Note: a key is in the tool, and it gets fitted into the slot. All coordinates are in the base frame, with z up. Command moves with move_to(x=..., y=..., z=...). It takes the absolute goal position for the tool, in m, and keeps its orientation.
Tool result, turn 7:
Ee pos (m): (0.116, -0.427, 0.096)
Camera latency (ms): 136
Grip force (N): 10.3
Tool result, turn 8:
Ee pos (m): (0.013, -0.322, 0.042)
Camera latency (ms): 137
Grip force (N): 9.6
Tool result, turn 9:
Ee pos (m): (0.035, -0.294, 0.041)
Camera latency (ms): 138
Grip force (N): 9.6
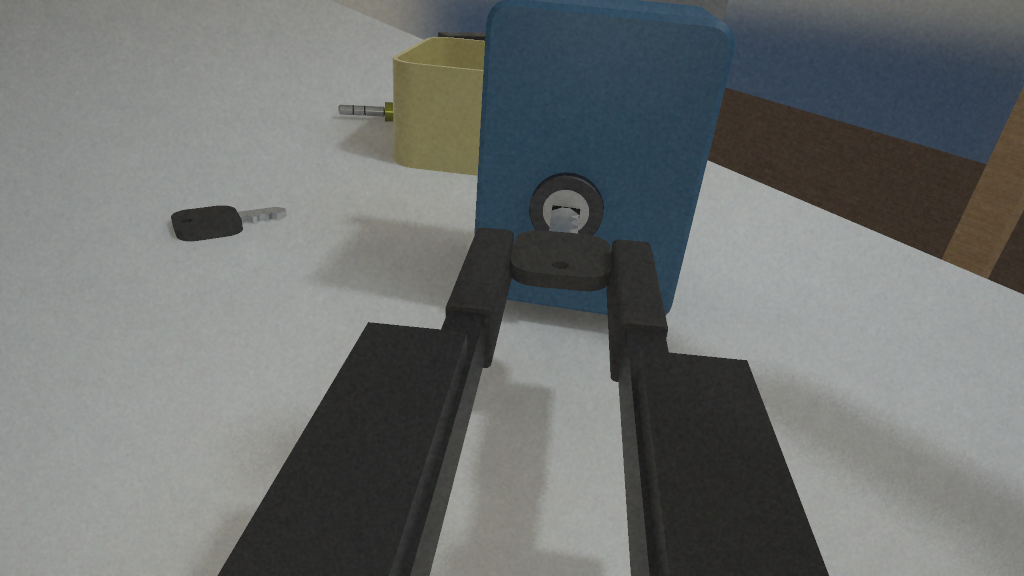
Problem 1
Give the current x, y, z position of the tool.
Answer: (0.035, -0.294, 0.041)

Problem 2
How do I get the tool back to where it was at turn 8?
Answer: move_to(x=0.013, y=-0.322, z=0.042)
